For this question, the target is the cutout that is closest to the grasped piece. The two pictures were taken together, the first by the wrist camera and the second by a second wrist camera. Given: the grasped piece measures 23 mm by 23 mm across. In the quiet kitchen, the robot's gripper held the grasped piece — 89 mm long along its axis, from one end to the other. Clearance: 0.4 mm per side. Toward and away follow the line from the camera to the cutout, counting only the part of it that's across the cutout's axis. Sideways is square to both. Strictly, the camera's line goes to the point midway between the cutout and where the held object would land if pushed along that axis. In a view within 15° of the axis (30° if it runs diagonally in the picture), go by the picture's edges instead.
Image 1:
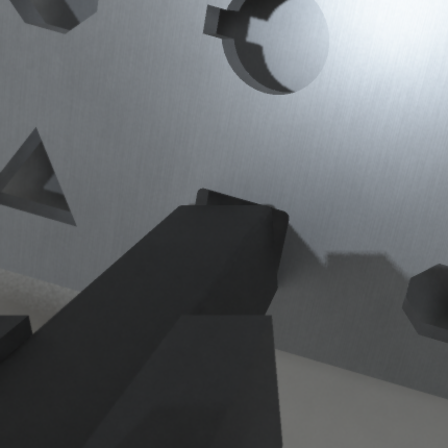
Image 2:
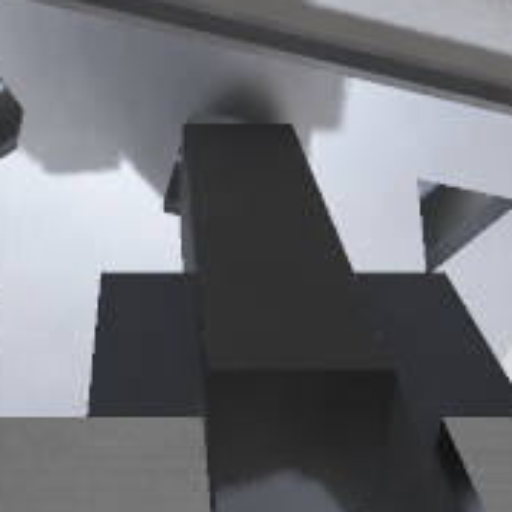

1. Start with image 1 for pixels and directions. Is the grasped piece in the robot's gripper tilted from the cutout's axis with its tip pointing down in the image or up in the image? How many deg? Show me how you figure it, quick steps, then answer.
Tip at [228, 249]
50 mm back along its center line: [148, 356]
If it were straight, that would be at [116, 339]
The difference has a component of 16.4 px down in the image
At about 5.28 px/mm, that's 16.4 / 5.28 = 3.1 mm
Its tail end leans asin(3.1 / 50) = 4° that way, so its tip points up in the image
Final answer: up, 4 degrees
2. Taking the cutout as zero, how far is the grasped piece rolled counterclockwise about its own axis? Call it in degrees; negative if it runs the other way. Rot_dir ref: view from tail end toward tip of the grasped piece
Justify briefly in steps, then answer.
Across its tip, its midline runs from [181, 249] to [274, 249]
Matched to the cutout, that would run from [181, 238] to [274, 260]
So it's rolled about 15° counterclockwise
Final answer: +15
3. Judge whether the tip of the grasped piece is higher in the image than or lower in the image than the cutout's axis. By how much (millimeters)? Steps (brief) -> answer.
Tip at [228, 249], cutout at [235, 243]
Gap along the axis ≈ 2.9 mm
Pushed straight in, it lands at [232, 246]
Its miss has a component of 2.3 px down in the image
Scale that way ≈ 3.81 px/mm
Offset = 2.3 / 3.81 = 0.6 mm
Final answer: lower, 0.6 mm
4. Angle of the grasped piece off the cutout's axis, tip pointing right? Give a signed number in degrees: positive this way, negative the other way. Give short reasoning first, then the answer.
Tip at [228, 249]
50 mm back along its center line: [148, 356]
If it were straight, that would be at [116, 339]
The difference has a component of 28.2 px right
At about 5.47 px/mm, that's 28.2 / 5.47 = 5.2 mm
Its tail end leans asin(5.2 / 50) = 6° that way, so its tip points left
Final answer: -6
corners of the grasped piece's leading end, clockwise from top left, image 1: [175, 205], [271, 205], [278, 292], [187, 292]
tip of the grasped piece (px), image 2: [235, 176]
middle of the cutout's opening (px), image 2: [228, 173]
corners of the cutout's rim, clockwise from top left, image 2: [191, 109], [299, 133], [262, 231], [160, 212]
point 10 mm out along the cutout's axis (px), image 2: [237, 194]
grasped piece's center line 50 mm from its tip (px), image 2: [260, 292]
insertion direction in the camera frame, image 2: [-0.10, -0.57, 0.81]
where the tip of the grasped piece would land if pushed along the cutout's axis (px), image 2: [232, 170]
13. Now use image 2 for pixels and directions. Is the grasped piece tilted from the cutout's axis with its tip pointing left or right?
right
